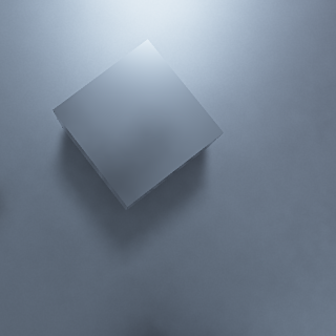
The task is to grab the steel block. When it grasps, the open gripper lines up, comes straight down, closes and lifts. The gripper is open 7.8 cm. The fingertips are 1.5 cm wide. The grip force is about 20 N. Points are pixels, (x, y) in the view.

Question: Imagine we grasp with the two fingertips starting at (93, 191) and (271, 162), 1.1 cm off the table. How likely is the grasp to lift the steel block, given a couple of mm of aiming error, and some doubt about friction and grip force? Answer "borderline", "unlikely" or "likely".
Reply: unlikely
